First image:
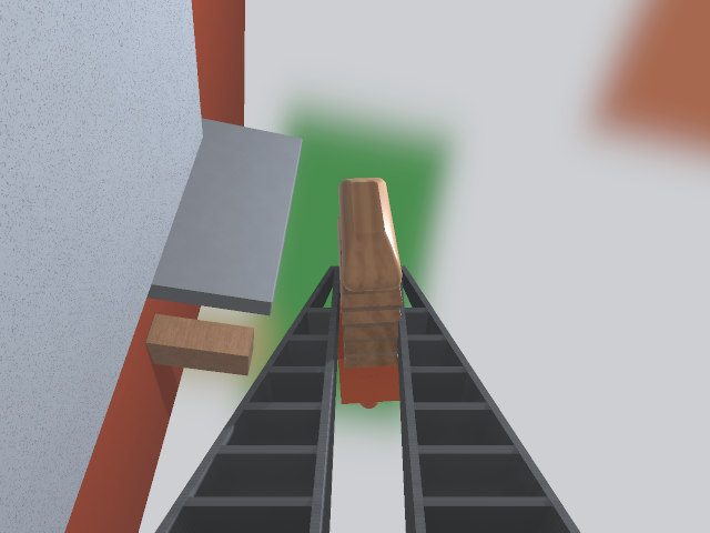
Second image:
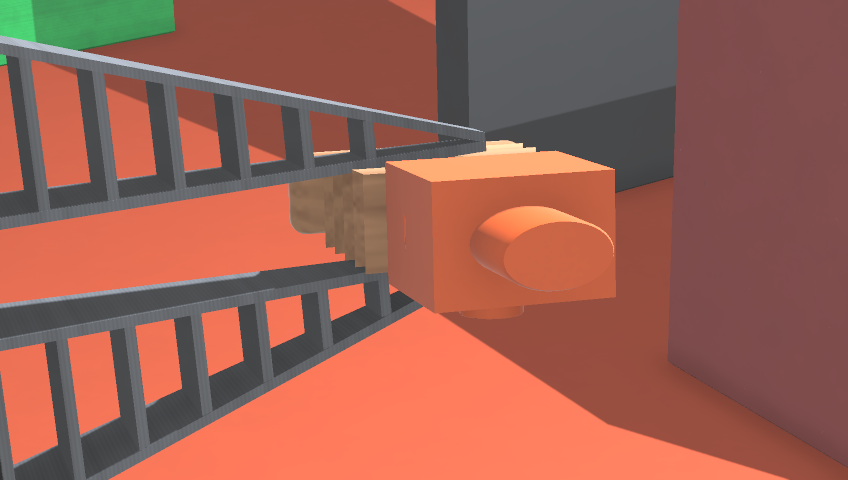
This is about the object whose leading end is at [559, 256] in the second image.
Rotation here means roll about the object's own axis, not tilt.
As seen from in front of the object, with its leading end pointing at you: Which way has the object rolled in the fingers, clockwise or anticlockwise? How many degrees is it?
4° clockwise

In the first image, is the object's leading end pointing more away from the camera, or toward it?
Away

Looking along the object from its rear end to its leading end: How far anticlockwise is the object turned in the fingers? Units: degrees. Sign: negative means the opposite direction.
4

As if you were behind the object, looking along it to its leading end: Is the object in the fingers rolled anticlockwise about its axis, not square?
Yes
